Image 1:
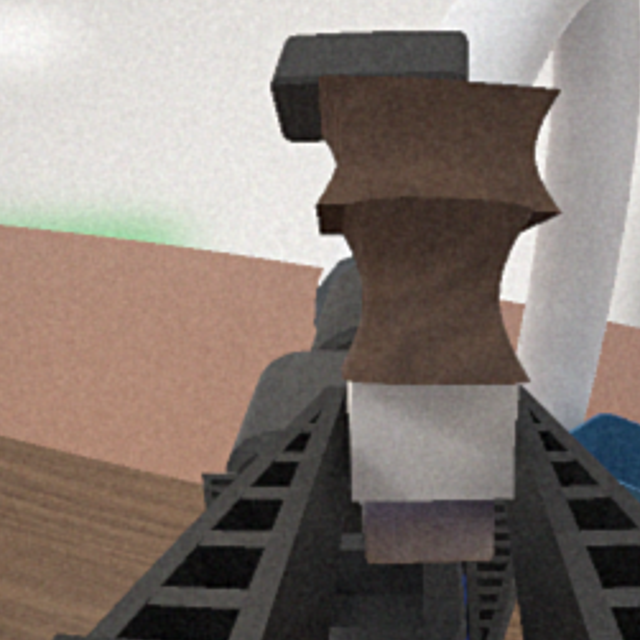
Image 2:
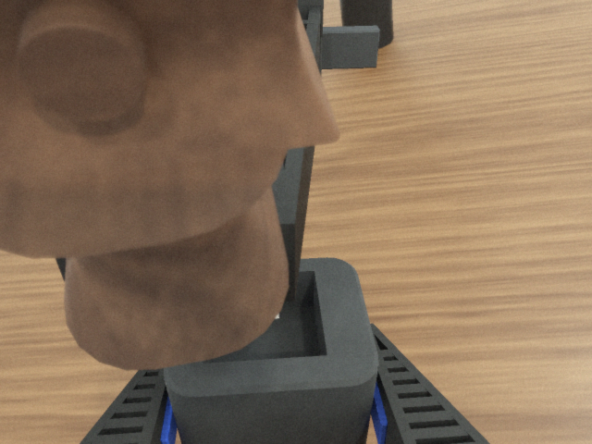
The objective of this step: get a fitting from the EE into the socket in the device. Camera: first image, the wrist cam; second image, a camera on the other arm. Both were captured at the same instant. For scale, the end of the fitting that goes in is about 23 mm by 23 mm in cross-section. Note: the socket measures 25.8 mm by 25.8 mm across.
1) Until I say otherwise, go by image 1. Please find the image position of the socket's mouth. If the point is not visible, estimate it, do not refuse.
(360, 586)
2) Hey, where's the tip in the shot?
(422, 545)
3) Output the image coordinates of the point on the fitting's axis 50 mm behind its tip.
(425, 285)
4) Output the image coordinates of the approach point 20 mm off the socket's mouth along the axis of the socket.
(355, 502)
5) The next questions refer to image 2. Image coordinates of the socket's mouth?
(263, 312)
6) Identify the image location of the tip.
(202, 284)
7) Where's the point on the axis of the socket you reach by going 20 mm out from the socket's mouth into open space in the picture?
(260, 245)
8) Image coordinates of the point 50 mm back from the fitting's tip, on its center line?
(147, 109)
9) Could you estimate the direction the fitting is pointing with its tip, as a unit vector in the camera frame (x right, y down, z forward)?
[-0.01, 0.56, 0.83]
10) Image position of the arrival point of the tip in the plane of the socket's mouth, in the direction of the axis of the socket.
(207, 316)
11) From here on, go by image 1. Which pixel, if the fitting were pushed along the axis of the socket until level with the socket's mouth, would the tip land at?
(423, 585)
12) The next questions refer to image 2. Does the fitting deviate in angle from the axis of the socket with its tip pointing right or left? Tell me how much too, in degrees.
Right, 2.5 degrees
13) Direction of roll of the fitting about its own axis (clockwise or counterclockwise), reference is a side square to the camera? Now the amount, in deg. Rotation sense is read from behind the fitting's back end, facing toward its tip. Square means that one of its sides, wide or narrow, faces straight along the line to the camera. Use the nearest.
Clockwise, 10.0 degrees
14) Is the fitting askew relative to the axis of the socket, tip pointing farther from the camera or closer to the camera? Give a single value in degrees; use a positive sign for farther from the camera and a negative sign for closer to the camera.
18.0
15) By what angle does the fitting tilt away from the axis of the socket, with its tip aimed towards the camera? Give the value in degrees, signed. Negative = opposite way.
-18.0
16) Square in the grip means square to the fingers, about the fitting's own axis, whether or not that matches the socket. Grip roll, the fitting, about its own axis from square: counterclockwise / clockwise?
Counterclockwise
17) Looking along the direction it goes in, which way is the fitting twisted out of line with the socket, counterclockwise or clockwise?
It's twisted 6.8° counterclockwise out of line.
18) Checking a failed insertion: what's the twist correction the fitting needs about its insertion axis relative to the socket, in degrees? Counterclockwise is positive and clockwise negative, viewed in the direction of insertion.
-6.8°
